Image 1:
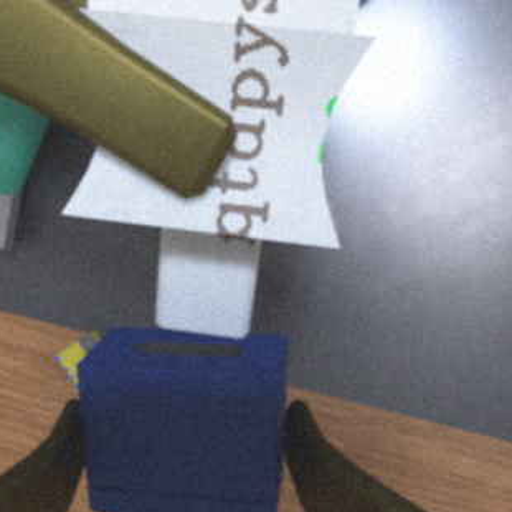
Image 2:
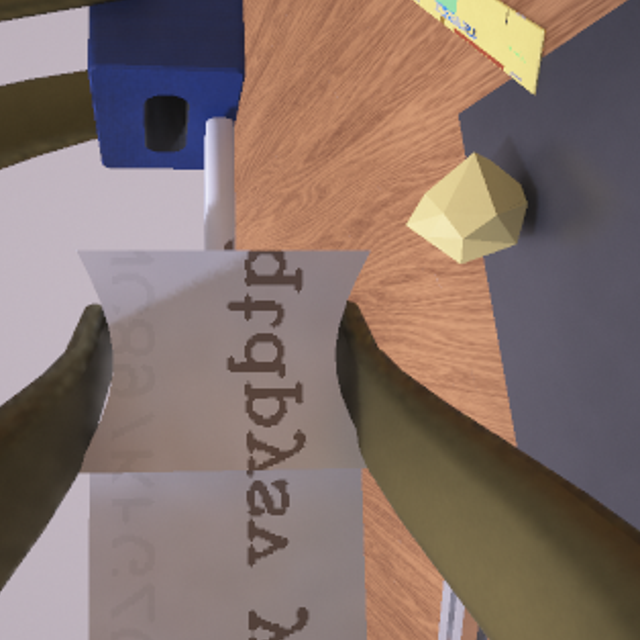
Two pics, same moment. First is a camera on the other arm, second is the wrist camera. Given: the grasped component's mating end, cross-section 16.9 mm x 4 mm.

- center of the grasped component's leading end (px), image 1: (201, 329)
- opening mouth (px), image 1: (187, 349)
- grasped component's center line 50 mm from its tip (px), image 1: (233, 9)
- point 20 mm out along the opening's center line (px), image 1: (185, 229)
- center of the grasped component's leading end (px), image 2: (218, 136)
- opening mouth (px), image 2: (165, 126)
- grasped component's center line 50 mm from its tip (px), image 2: (222, 481)
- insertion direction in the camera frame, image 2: [-0.03, -0.97, 0.23]
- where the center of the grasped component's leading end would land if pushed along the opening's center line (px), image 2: (218, 130)
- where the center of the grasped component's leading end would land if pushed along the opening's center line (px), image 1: (201, 334)

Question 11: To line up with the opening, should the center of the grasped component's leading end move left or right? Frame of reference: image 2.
left

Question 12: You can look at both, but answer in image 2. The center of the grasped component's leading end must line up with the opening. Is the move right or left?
left

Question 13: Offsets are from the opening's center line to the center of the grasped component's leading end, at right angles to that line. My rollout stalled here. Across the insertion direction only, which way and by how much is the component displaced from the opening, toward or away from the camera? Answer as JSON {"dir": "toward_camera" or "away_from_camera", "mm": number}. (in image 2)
{"dir": "away_from_camera", "mm": 1}

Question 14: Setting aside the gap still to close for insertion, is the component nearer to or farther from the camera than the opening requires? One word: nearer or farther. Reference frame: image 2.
farther

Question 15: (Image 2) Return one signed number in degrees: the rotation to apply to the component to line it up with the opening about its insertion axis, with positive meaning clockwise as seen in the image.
2.5

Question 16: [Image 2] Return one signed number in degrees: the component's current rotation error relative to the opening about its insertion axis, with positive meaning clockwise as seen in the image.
-2.5

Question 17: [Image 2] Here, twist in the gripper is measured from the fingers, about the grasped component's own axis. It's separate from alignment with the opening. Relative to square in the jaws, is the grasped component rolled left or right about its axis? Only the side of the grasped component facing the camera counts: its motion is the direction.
right

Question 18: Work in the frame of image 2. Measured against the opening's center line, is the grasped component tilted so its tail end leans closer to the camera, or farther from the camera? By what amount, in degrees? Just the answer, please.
farther, 6.0°

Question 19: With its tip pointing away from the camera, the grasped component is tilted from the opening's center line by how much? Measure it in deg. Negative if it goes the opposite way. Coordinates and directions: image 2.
-6.0

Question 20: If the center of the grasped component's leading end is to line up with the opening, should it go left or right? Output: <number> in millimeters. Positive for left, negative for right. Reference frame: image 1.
3

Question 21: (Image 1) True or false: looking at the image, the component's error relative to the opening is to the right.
True

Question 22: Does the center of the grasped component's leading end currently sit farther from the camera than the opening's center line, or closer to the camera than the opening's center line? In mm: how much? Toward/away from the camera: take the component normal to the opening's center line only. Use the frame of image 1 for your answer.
farther, 7 mm

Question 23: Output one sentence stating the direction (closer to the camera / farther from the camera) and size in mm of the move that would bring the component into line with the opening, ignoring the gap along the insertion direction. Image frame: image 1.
Move it 7 mm closer to the camera.
